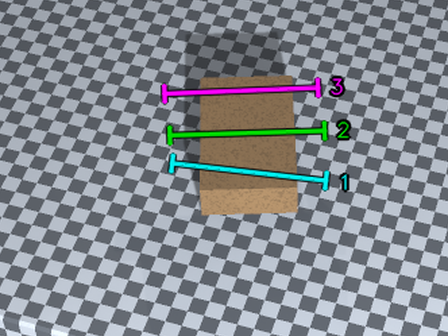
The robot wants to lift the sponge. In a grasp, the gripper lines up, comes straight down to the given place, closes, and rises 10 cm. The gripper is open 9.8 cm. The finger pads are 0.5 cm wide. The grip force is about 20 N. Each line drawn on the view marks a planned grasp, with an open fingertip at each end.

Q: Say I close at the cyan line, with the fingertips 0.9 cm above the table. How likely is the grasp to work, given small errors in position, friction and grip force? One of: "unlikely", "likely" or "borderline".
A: likely
